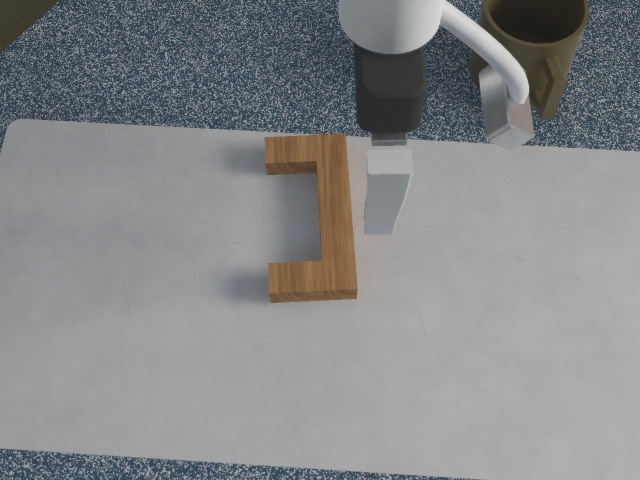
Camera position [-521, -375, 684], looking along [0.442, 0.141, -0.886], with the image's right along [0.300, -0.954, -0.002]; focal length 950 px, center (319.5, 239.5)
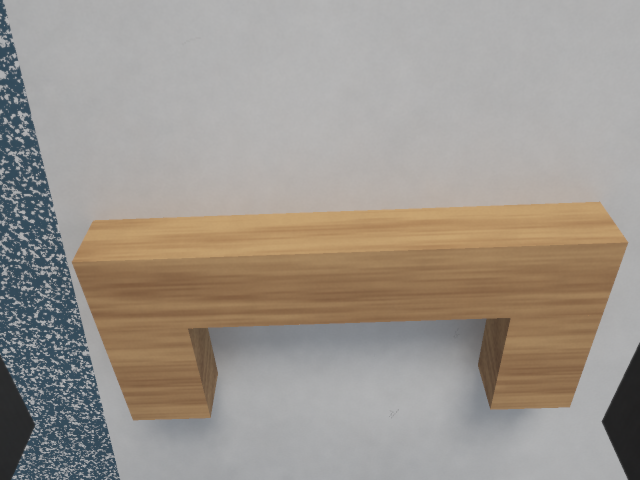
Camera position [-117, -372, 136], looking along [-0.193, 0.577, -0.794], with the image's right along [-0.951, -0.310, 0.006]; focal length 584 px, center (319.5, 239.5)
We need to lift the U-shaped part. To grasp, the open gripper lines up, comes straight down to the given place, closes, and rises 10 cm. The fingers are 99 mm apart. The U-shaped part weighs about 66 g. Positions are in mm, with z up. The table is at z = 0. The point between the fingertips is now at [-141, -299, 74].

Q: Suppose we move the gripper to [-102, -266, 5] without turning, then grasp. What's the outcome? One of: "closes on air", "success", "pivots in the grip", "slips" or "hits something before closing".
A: hits something before closing
